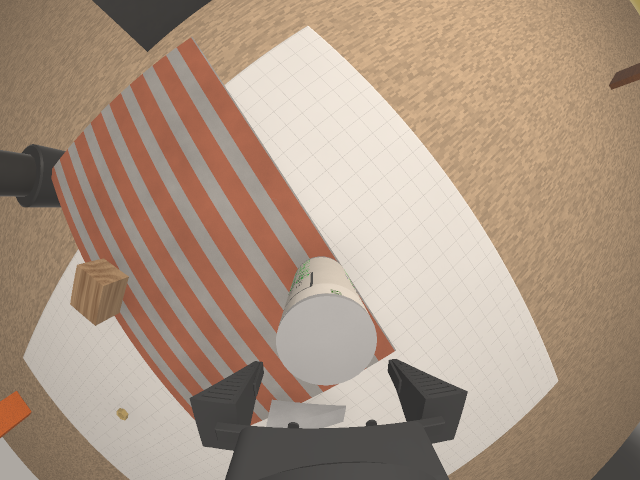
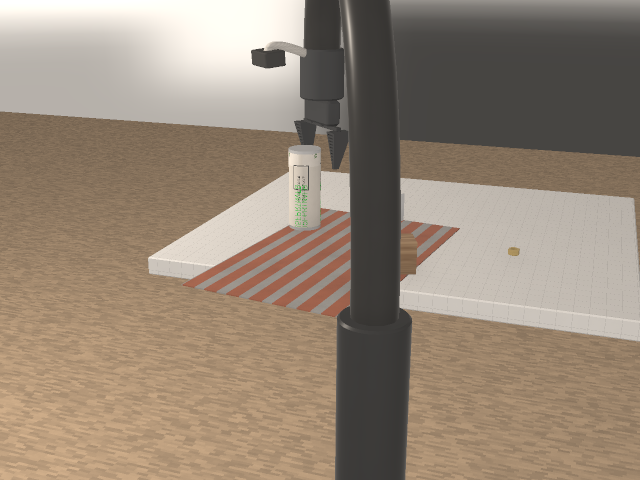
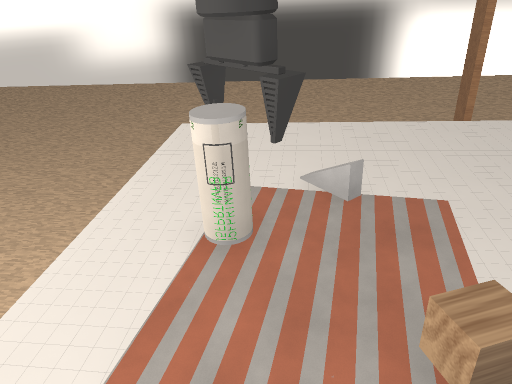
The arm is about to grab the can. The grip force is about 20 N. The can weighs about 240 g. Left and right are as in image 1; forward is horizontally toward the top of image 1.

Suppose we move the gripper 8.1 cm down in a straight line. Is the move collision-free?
No.
